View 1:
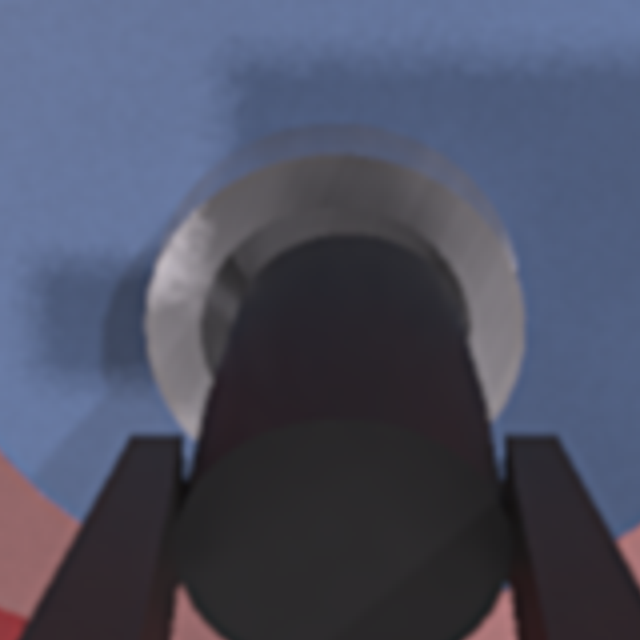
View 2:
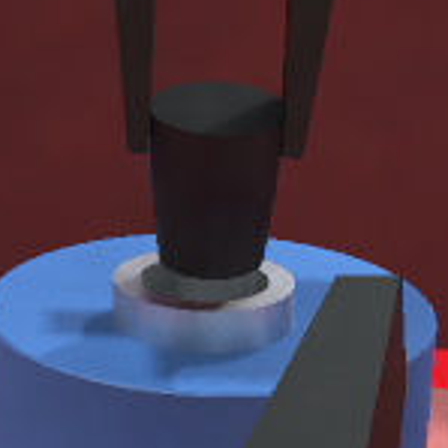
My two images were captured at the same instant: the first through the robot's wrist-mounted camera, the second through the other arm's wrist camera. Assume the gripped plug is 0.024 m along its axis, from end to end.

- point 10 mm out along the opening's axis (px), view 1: [335, 398]
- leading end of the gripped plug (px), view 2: [211, 255]
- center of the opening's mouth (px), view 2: [204, 279]
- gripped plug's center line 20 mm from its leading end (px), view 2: [216, 132]
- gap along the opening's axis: 3.2 mm
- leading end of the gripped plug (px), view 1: [348, 332]
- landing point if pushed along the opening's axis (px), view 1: [348, 313]
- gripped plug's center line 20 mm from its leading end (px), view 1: [344, 514]
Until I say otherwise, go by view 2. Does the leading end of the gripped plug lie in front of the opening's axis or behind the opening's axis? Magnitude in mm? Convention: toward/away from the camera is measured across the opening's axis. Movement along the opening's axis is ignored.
behind, 1.6 mm
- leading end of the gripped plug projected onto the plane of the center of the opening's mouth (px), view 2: [210, 275]
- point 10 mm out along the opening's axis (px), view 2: [207, 215]
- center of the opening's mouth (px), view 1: [335, 334]
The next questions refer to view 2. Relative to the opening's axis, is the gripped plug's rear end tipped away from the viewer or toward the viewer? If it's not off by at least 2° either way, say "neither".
toward
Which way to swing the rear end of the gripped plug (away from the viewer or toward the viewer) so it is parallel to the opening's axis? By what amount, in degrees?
away, 8°
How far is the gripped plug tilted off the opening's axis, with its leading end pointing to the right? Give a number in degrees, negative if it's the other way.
0
